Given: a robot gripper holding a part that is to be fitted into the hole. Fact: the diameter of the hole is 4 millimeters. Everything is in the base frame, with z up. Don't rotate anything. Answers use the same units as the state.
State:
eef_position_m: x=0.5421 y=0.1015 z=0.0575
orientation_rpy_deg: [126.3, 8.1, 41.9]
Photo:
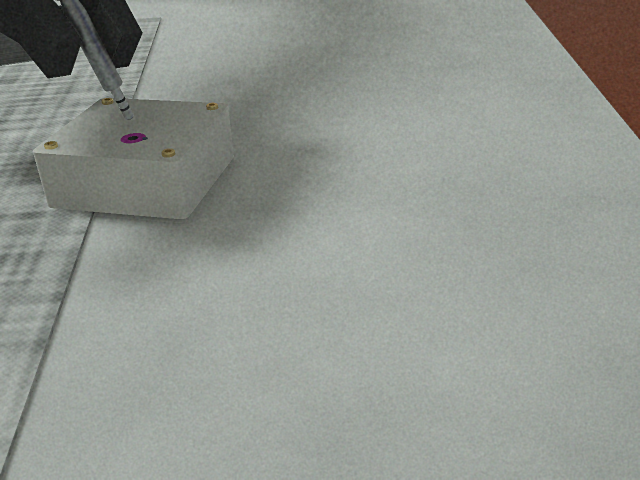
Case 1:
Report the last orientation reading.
[126.3, 8.1, 41.9]
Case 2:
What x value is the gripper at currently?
0.5421 m
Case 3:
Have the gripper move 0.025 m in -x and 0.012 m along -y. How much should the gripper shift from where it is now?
x=-0.0250 y=-0.0120 z=0.0000
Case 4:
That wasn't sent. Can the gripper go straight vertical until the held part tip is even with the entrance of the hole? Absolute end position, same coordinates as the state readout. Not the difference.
x=0.5421 y=0.1015 z=0.0491
